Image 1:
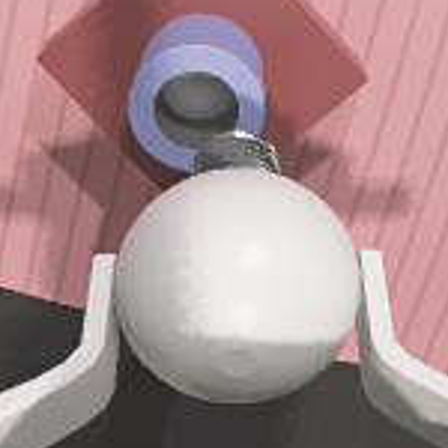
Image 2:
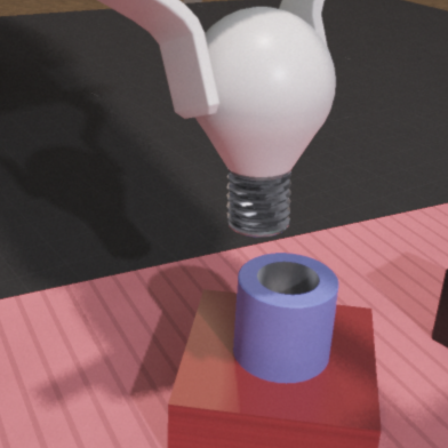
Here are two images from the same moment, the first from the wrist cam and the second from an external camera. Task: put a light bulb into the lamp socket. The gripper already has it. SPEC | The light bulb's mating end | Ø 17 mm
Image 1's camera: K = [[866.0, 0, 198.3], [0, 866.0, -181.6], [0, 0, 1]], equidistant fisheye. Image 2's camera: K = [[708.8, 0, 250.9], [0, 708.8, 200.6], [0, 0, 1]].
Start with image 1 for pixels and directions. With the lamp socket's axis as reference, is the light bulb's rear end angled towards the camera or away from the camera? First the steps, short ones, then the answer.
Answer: If it were straight, the light bulb would be seen about 25° from end-on
It's seen about 28° from end-on
Its rear end leans 28 - 25 = 3° away from the camera, so its leading end points towards the camera
Answer: Away
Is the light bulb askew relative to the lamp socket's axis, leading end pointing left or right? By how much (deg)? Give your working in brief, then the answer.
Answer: Leading end at [236, 168]
50 mm back along its center line: [237, 333]
If it were straight, that would be at [234, 316]
The difference has a component of 4.7 px right
At about 7.38 px/mm, that's 4.7 / 7.38 = 0.6 mm
Its rear end leans asin(0.6 / 50) = 1° that way, so its leading end points left
Answer: 1 degree left
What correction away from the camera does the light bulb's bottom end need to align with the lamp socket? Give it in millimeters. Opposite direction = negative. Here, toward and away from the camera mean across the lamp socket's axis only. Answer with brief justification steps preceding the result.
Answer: Image 1: leading end at [236, 168], lamp socket at [196, 110]
Image 2: leading end at [258, 224], lamp socket at [288, 277]
Let g be the gap along the axis, d the offset away from image 1's camera, and s the offset to the right in image 1
s ≈ 8.5 mm
In image 1 it looks 10.1 mm out along the axis: 0.36 g + 0.93 d - 0.06 s = 10.1
In image 2 it looks 13.3 mm out along the axis: 0.85 g + 0.38 d - 0.37 s = 13.3
Solving: g = 17.2 mm, d = 4.7 mm
Answer: -4.7
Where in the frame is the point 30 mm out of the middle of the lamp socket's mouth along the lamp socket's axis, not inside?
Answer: [188, 171]
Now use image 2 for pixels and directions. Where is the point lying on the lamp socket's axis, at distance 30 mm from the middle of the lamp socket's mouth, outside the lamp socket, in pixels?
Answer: [298, 180]
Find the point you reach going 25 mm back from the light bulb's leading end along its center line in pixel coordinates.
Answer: [260, 135]
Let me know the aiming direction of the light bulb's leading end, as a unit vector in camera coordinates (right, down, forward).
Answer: [-0.01, 0.92, 0.40]
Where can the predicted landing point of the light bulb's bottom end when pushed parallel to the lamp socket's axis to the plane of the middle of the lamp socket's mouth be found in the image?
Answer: [254, 278]
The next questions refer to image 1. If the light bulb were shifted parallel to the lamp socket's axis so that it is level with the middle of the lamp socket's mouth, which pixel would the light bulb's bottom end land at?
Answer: [236, 134]
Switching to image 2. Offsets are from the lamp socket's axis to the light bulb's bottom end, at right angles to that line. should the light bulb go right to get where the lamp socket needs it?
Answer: yes
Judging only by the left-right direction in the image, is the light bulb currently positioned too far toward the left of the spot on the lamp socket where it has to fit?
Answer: Yes
